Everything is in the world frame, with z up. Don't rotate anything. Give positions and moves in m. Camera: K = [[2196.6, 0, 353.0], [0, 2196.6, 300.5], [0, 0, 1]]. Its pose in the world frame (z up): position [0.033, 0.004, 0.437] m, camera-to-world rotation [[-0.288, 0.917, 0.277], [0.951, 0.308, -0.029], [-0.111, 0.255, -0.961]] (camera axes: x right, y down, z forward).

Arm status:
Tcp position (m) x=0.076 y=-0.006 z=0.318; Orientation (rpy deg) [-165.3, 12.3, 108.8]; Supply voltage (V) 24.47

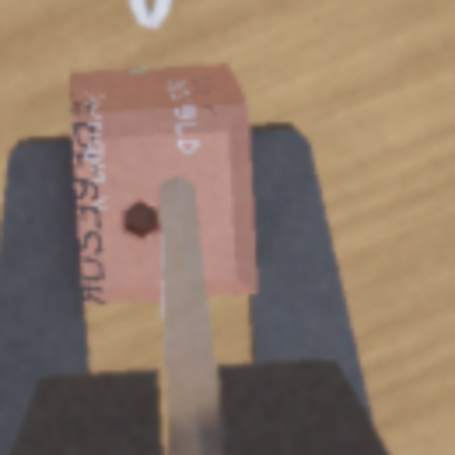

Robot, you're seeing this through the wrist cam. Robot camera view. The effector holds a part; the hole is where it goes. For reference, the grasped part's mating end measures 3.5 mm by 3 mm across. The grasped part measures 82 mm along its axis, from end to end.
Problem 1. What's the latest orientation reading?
[-165.3, 12.3, 108.8]

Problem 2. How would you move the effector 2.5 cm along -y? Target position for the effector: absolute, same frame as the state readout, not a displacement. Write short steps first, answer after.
Now at x=0.076 y=-0.006 z=0.318
Move by x=0.000 y=-0.025 z=0.000
x: 0.076 + 0.000 = 0.076
y: -0.006 - 0.025 = -0.031
z: 0.318 + 0.000 = 0.318
So: x=0.076 y=-0.031 z=0.318
